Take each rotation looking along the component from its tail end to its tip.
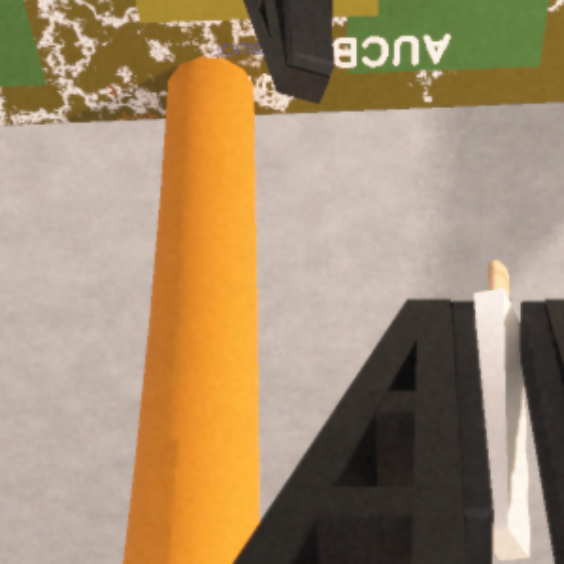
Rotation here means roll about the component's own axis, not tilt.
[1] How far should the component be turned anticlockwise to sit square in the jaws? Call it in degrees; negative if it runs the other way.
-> -18
